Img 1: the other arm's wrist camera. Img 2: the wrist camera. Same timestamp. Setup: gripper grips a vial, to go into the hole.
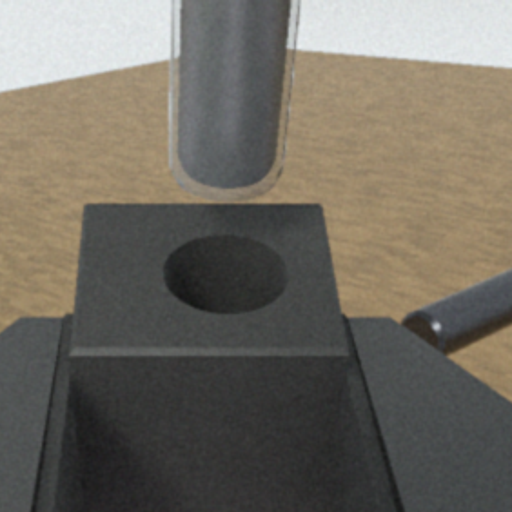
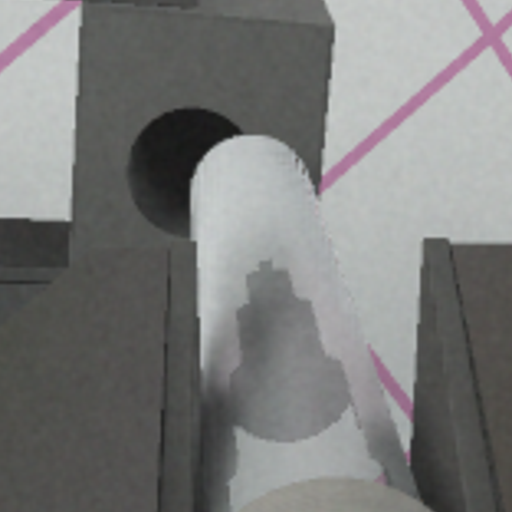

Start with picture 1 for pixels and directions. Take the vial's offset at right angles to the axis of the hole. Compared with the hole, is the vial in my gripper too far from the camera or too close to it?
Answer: It's too far from the camera.

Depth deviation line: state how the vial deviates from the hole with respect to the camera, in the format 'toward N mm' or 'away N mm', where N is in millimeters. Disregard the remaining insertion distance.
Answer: away 5 mm
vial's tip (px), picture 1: x=225, y=173
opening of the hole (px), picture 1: x=225, y=272
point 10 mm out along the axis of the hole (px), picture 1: x=231, y=164
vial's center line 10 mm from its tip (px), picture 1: x=232, y=51
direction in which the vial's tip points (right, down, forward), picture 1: [-0.01, 0.70, 0.71]
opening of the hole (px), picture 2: x=192, y=173
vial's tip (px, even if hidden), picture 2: x=251, y=193
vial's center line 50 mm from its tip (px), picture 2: x=292, y=410
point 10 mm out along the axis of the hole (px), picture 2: x=189, y=199
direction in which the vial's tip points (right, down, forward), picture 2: [-0.06, -0.35, 0.93]
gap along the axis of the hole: 6 mm
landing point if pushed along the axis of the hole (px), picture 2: x=250, y=177
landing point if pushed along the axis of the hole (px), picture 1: x=222, y=239
